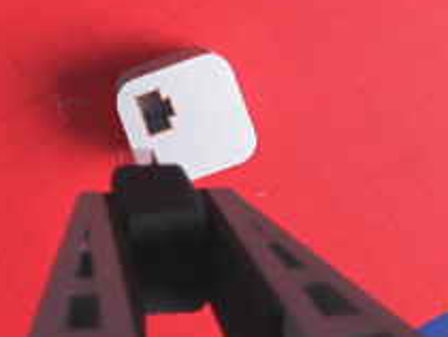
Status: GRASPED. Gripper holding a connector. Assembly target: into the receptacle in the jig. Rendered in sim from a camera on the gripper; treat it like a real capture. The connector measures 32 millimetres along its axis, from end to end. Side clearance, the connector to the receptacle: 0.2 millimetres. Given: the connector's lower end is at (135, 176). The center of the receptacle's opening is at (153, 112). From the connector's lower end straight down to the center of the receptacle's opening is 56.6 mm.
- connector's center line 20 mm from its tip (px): (152, 223)
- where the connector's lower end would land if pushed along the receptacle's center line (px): (126, 111)
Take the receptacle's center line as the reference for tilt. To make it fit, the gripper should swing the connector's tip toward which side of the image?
Right
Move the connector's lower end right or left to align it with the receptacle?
right
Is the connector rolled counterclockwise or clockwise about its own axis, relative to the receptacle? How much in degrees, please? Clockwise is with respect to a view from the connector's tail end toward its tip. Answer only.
clockwise, 20 degrees
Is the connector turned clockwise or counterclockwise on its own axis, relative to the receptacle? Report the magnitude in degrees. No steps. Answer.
clockwise, 20 degrees
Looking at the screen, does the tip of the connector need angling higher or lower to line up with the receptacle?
Lower
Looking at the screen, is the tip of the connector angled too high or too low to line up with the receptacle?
Too high
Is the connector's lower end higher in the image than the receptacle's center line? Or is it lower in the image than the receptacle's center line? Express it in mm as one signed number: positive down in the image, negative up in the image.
-0.4
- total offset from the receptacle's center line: 8.1 mm
